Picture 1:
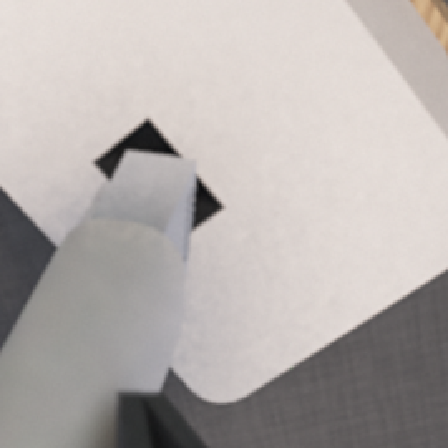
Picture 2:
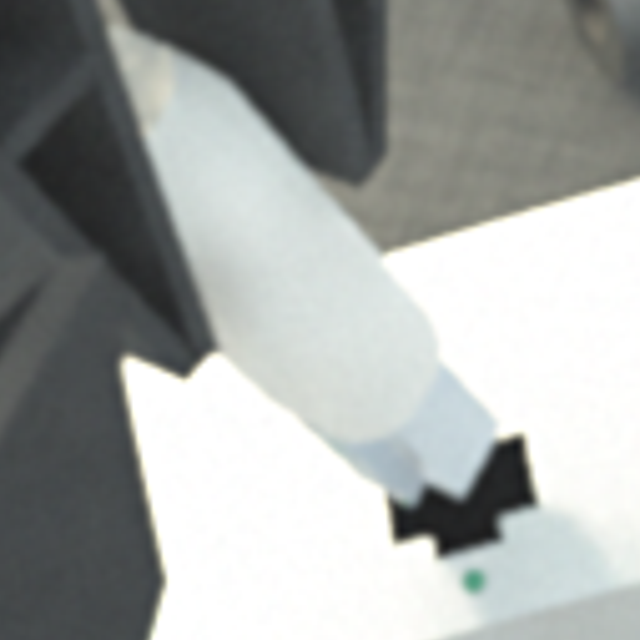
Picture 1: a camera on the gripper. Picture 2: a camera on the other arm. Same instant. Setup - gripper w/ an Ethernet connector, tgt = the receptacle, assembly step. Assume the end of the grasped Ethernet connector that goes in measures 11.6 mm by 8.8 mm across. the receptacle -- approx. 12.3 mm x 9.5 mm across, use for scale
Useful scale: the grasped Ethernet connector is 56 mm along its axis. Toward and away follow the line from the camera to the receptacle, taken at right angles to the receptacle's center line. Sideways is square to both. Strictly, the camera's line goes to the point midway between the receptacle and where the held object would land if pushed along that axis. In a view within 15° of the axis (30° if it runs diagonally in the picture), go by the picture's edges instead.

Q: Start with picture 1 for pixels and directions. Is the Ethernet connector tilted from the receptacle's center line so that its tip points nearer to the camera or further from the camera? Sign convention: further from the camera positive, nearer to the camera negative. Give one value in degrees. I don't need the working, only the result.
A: -2.7

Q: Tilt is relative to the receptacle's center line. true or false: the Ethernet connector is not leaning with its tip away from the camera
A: true

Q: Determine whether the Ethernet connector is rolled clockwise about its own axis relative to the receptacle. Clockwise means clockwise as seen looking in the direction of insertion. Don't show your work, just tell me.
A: yes

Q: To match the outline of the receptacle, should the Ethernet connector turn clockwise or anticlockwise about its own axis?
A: anticlockwise

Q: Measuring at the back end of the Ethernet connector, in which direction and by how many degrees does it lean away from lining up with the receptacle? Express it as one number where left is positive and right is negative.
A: +9.7°

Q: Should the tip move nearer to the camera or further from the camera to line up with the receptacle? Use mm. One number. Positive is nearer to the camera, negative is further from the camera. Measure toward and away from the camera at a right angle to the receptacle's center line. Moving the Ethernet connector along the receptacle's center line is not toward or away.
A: -1.0
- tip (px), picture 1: [158, 210]
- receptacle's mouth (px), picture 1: [159, 185]
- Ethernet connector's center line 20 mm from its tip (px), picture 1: [107, 321]
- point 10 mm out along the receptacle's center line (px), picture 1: [153, 231]
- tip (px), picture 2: [422, 432]
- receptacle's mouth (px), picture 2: [458, 488]
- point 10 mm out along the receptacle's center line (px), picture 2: [420, 423]
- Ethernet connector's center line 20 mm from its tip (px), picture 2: [322, 331]
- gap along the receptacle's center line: 7.5 mm
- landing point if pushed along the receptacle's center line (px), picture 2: [451, 481]
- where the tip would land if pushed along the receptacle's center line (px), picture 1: [162, 176]
